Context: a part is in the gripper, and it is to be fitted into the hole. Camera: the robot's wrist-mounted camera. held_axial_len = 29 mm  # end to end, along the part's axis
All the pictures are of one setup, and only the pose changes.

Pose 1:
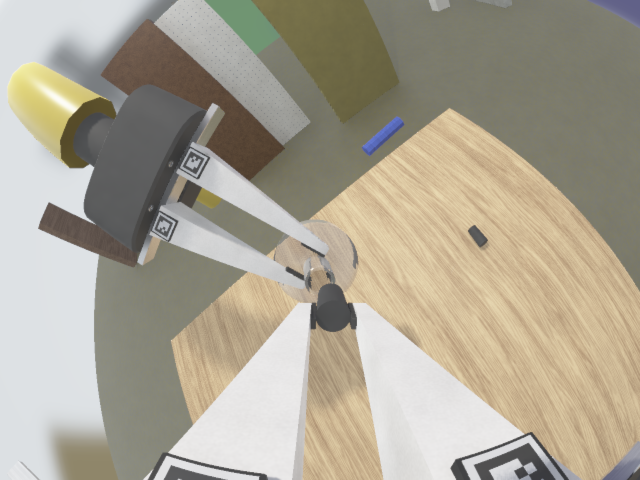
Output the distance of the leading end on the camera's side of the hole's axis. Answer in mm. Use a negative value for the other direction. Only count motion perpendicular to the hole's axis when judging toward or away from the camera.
-1

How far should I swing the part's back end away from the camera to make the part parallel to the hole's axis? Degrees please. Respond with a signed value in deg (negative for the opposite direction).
3.7

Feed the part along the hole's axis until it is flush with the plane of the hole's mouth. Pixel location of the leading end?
(326, 281)

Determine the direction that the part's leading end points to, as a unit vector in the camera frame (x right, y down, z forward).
[0.01, -0.18, 0.98]

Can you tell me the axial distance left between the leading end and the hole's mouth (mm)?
23 mm

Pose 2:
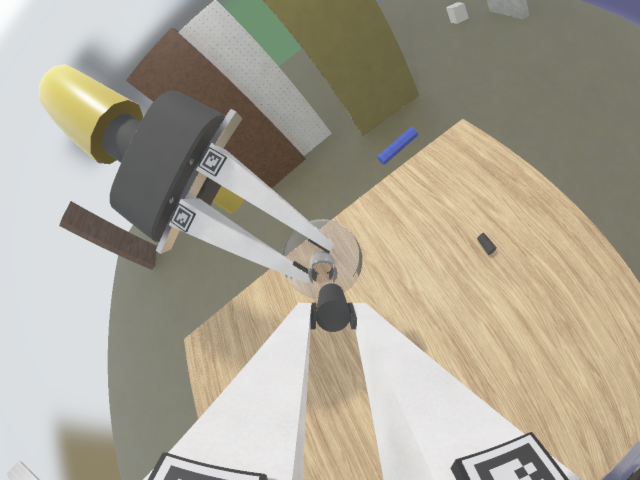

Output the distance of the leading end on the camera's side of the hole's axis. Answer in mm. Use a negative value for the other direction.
-3

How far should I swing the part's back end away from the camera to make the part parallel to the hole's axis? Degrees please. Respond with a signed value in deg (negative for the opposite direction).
0.0

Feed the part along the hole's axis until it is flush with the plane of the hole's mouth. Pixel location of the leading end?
(329, 277)

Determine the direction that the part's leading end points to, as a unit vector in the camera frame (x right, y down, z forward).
[0.02, -0.18, 0.98]

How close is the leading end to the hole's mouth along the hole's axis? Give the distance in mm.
Unclear from this far: about 24 to 43 mm. A closer look would help.

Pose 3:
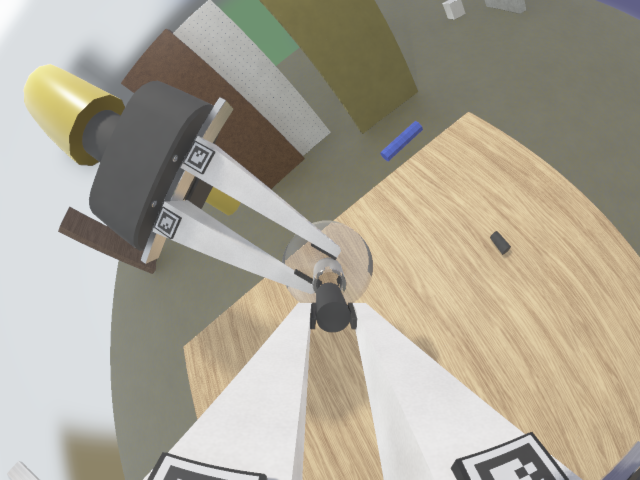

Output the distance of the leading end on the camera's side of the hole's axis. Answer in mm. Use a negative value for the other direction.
-3

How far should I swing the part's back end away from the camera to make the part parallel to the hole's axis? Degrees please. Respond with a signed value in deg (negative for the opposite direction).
-2.6

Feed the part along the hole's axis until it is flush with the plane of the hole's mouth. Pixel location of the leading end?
(328, 290)

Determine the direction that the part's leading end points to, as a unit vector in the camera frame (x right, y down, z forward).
[-0.04, -0.22, 0.98]

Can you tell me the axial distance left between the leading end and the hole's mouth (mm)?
7 mm

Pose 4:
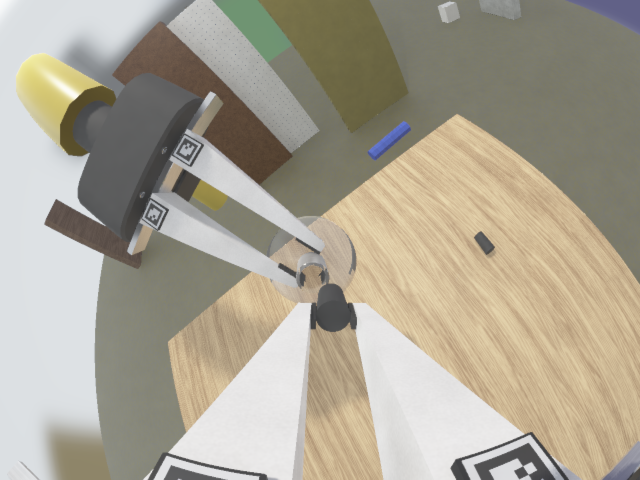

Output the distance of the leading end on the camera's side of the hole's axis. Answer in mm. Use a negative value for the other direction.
-9

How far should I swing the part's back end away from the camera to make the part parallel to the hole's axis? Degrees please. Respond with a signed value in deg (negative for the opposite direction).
0.9

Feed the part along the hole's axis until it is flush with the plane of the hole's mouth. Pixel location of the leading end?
(329, 288)

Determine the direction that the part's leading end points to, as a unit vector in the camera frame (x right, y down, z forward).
[0.01, -0.18, 0.98]

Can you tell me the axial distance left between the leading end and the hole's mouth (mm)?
11 mm

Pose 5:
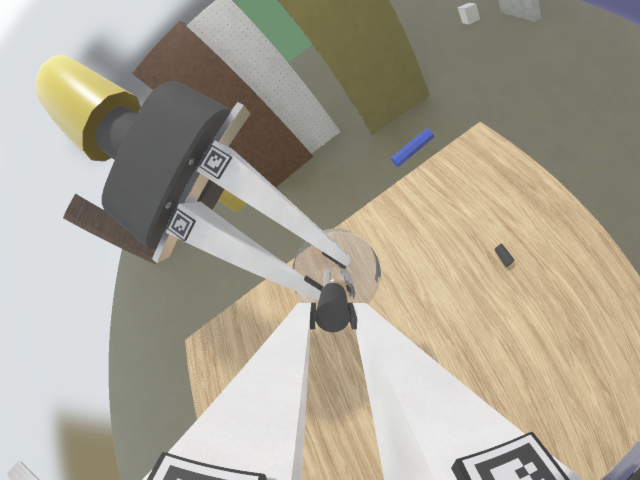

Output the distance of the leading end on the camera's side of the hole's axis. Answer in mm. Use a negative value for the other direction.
4

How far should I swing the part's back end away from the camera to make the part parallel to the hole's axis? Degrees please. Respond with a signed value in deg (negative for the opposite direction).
-0.6

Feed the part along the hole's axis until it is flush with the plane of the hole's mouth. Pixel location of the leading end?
(332, 288)

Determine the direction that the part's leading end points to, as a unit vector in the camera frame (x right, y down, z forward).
[0.07, -0.20, 0.98]

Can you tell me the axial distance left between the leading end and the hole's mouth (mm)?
11 mm

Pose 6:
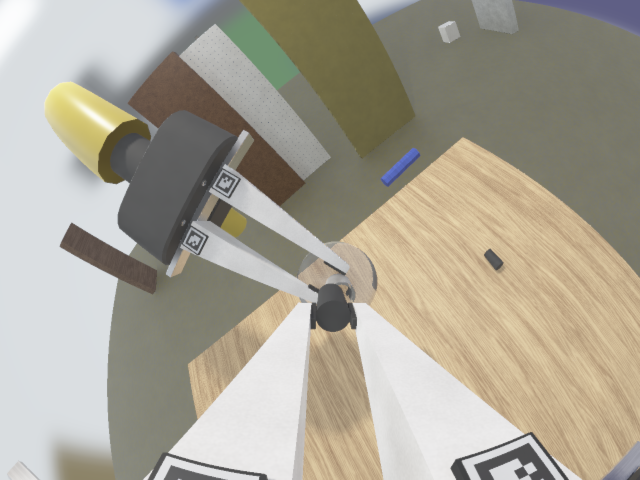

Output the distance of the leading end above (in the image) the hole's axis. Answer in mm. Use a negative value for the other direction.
9

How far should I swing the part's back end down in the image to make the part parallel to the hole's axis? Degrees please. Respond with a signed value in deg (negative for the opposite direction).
-5.4

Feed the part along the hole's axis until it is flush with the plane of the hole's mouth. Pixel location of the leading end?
(328, 284)

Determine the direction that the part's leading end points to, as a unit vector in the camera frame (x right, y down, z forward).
[0.01, -0.18, 0.98]

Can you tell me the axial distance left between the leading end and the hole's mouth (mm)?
29 mm

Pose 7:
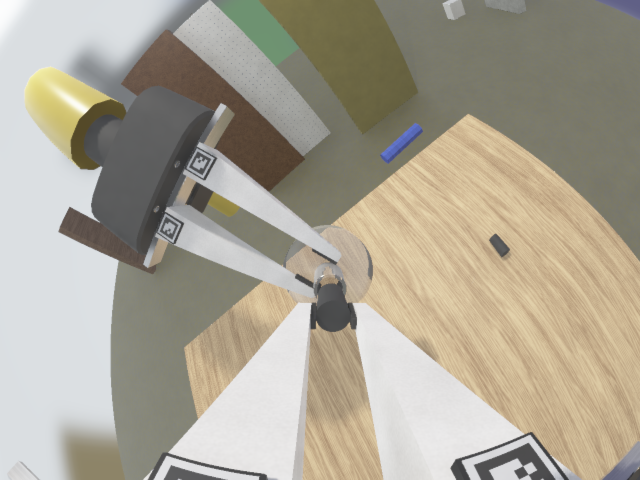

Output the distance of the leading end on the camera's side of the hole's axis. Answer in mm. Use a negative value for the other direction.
0

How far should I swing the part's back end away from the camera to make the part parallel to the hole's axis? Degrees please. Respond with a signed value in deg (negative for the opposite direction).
0.0

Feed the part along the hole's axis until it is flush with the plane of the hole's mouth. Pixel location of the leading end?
(330, 289)

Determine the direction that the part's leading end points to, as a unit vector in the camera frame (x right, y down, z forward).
[0.01, -0.18, 0.98]

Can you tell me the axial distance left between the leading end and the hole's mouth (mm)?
9 mm

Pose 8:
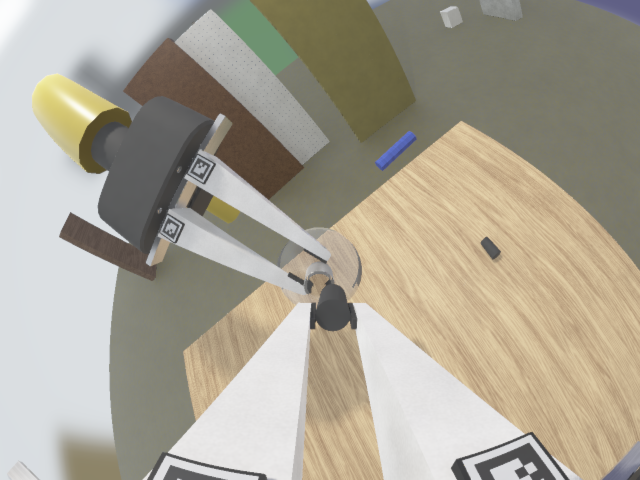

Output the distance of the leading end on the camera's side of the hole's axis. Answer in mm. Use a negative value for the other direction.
-1

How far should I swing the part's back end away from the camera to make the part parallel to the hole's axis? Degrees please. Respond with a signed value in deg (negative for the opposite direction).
0.5

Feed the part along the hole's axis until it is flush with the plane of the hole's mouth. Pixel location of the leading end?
(331, 285)

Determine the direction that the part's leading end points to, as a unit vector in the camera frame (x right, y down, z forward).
[0.06, -0.14, 0.99]

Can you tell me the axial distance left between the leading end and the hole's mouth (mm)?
21 mm
